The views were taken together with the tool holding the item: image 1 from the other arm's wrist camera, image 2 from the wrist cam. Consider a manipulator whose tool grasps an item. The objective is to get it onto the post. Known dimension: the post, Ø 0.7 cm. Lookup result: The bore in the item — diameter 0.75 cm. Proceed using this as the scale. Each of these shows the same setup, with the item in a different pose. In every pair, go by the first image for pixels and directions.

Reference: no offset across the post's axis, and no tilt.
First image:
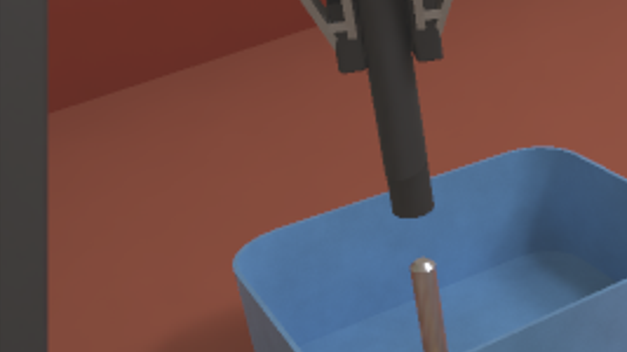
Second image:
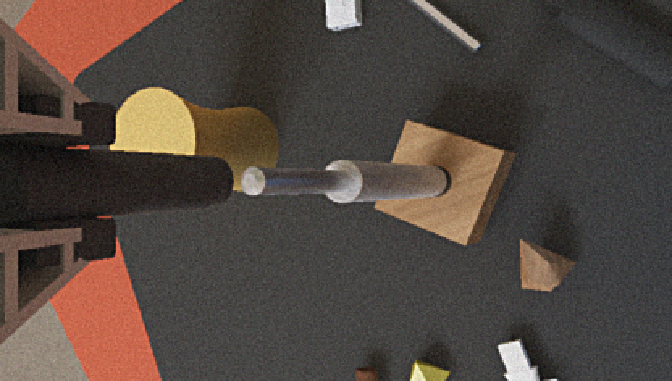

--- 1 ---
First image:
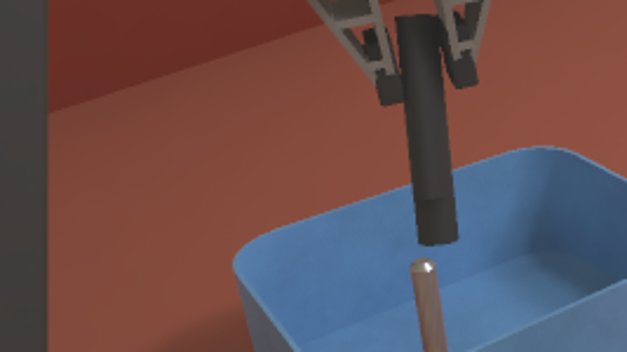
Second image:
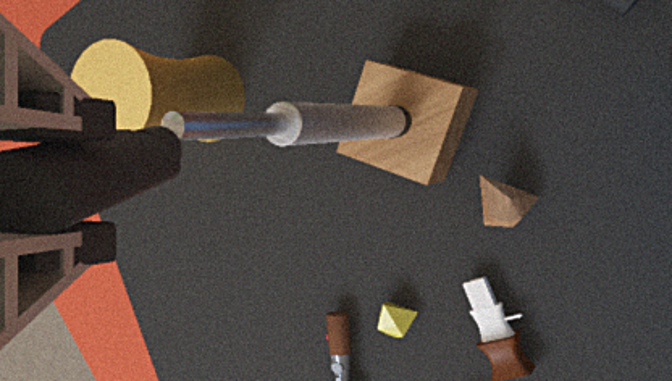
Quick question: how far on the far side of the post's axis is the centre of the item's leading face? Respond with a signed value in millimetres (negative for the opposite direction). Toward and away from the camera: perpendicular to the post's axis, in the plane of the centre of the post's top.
0.8
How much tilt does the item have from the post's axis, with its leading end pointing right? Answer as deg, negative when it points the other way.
-3
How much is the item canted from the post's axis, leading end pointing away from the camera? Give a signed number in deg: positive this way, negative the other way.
-18
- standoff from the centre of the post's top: 4.6 mm

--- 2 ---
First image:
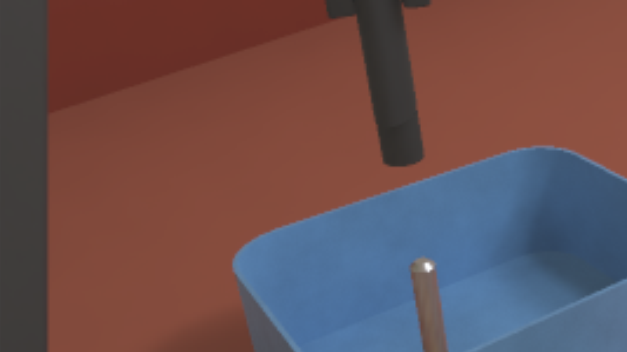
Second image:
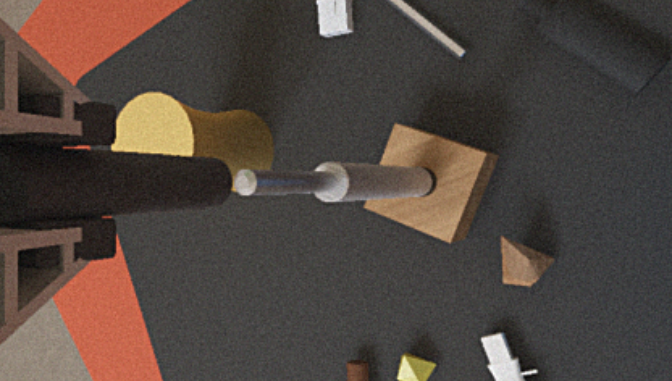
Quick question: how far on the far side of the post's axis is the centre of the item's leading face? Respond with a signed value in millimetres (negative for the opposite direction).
8.4
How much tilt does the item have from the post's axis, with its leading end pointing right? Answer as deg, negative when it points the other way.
0
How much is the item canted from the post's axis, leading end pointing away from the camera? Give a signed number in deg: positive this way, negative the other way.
0
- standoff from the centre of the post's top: 27.6 mm

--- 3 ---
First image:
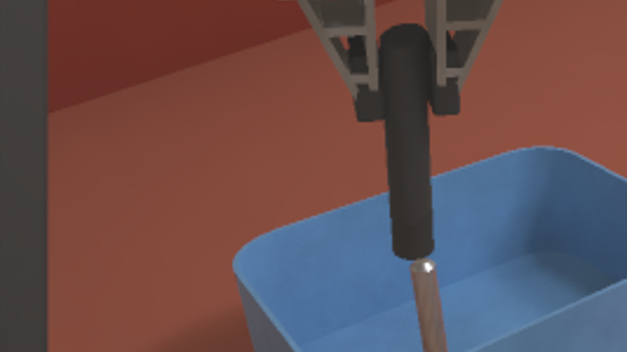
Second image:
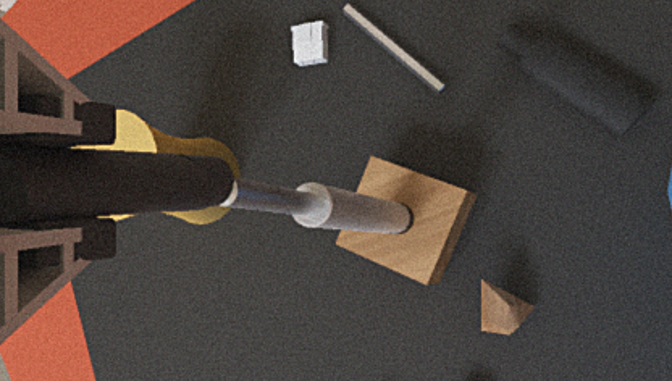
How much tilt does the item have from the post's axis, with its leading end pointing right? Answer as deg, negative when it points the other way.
-5
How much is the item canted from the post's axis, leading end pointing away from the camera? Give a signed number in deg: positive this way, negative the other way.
4
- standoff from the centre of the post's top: 3.9 mm
